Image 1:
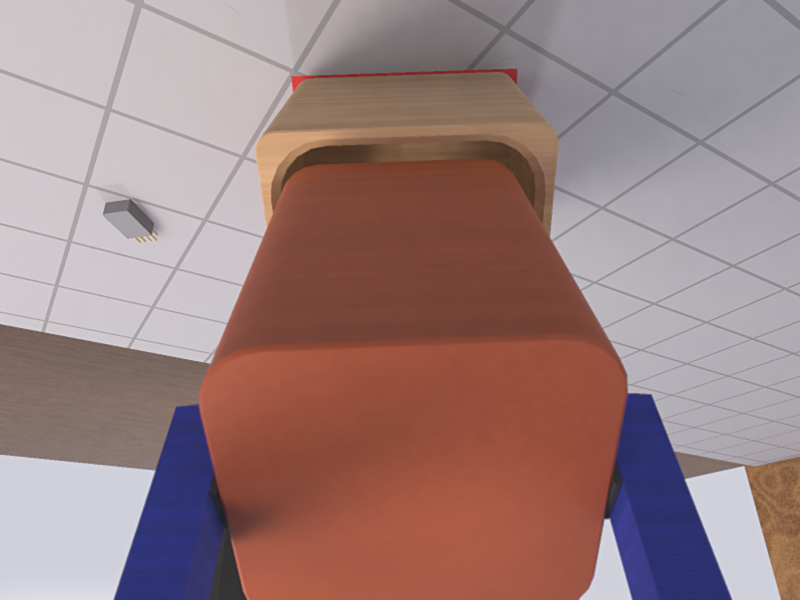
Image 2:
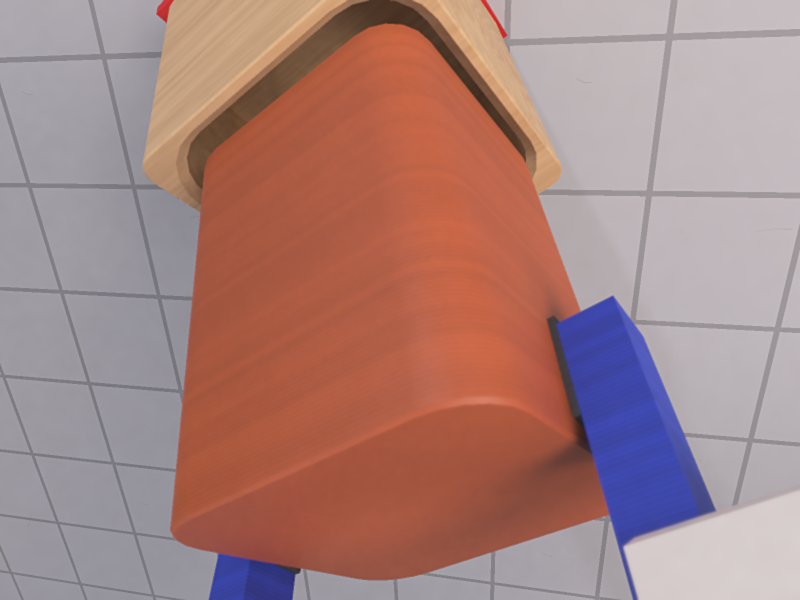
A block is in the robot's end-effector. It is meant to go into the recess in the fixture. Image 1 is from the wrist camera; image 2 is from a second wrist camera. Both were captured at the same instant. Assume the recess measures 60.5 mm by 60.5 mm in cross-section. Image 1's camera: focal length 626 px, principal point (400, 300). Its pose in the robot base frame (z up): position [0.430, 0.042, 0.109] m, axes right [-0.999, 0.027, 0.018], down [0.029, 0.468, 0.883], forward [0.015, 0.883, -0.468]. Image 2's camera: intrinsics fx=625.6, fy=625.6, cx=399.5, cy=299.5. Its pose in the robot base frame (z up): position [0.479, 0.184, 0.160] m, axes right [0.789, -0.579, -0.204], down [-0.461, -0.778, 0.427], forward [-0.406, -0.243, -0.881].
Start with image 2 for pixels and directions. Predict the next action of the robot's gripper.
It's lined up and straight, so push it straight in.
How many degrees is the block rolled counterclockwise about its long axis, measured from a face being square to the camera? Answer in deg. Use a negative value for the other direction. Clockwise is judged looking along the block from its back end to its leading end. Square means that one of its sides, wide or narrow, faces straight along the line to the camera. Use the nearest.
+32.7
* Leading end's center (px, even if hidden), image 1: (402, 270)
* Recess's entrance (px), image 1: (409, 265)
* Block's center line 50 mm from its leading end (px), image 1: (410, 398)
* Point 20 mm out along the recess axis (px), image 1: (411, 306)
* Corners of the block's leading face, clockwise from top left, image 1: (278, 167), (519, 158), (507, 357), (304, 365)
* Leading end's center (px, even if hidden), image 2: (372, 176)
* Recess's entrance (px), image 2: (365, 173)
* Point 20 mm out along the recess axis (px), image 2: (376, 238)
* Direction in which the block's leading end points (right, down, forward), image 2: [-0.12, -0.79, 0.60]
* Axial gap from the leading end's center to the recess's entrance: 3 mm
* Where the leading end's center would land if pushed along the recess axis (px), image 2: (371, 168)
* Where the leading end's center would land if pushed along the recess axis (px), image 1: (402, 266)
